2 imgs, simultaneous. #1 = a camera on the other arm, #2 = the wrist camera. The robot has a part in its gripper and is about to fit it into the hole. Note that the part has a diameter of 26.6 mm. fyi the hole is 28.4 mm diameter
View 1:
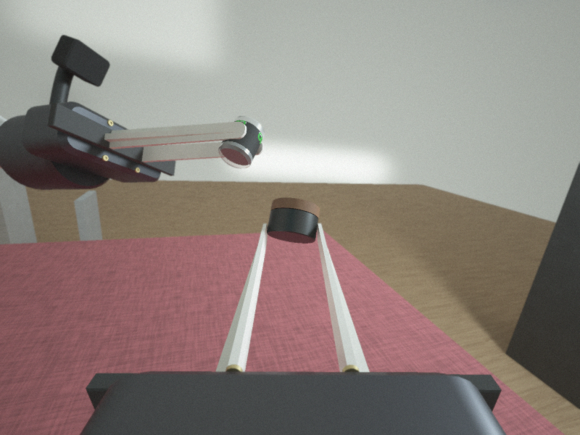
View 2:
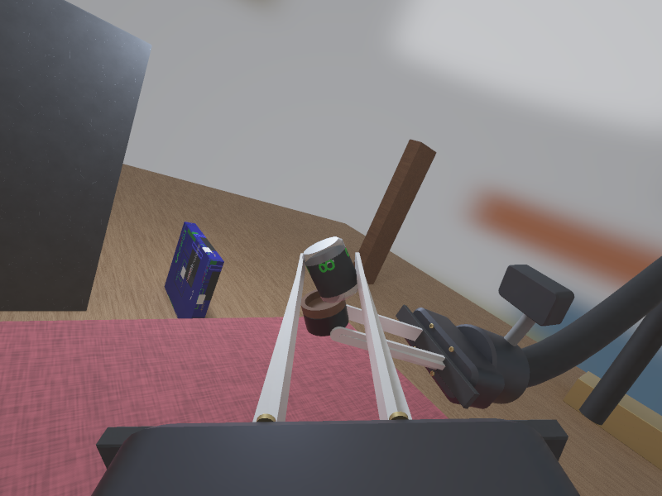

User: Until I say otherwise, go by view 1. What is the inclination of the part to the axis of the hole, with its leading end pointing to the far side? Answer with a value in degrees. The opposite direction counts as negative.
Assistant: -10

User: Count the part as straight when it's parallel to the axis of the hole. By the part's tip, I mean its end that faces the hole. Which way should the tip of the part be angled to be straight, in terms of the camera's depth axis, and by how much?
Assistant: Away from the camera, 10°

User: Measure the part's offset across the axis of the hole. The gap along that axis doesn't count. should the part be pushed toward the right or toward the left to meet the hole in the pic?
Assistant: toward the right

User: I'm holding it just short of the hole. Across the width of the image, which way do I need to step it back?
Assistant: To the right.

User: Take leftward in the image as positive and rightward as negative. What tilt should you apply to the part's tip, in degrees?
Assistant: -10°

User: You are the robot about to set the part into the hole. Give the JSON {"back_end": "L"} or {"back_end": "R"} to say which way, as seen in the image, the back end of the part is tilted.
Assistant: {"back_end": "R"}
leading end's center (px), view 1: (233, 158)
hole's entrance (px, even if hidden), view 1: (295, 206)
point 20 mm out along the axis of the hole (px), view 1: (299, 181)
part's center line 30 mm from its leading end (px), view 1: (248, 130)
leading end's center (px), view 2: (342, 292)
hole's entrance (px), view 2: (322, 298)
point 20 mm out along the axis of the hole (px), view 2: (317, 275)
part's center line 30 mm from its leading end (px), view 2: (323, 250)
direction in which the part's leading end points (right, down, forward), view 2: [0.40, 0.88, 0.25]
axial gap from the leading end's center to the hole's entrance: 27.9 mm
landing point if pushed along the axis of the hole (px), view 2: (349, 330)
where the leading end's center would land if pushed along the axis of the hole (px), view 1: (225, 193)

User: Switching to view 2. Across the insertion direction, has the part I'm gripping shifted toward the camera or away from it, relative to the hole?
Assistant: It has shifted toward the camera.

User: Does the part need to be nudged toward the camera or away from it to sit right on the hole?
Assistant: Away from it
